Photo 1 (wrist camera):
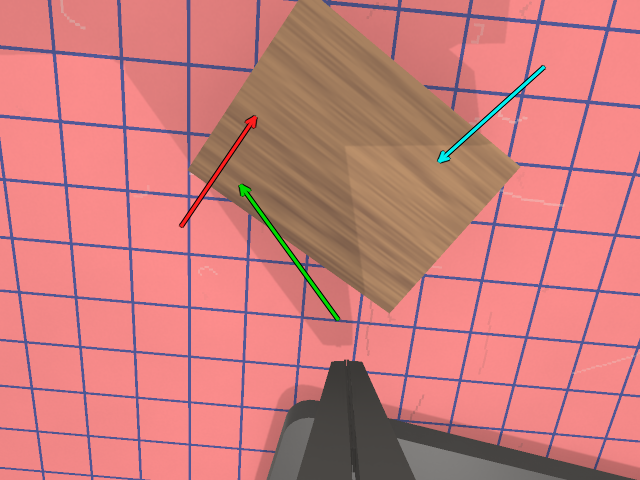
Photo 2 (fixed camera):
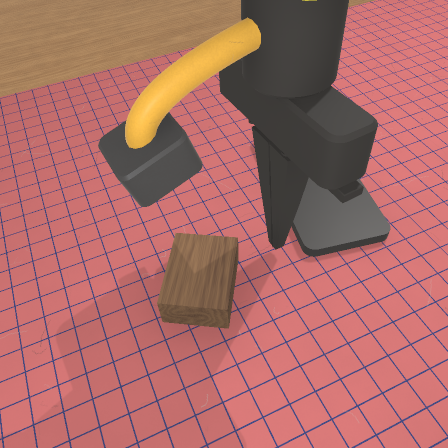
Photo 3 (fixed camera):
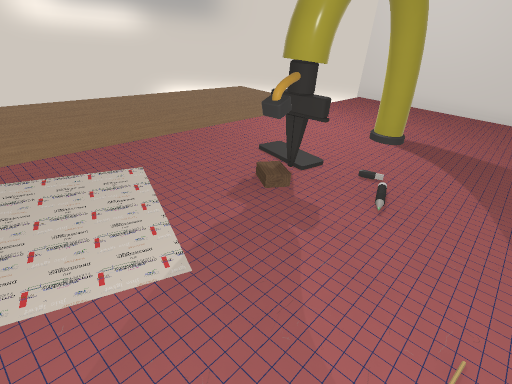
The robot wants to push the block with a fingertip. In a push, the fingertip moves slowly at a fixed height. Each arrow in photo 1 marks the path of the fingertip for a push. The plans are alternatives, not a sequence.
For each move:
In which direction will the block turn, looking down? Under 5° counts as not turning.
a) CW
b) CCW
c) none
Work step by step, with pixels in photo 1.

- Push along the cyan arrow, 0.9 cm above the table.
Center of mass: [350, 161]
Path: [543, 67] to [439, 160]
Looking along the push, its line passes 1.6 cm left of the center of mass.
Pushing on the left turns it clockwise.
Answer: a

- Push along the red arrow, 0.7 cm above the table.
Center of mass: [350, 161]
Path: [181, 225] to [254, 117]
Looking along the push, its line passes 2.6 cm left of the center of mass.
Pushing on the left turns it clockwise.
Answer: a
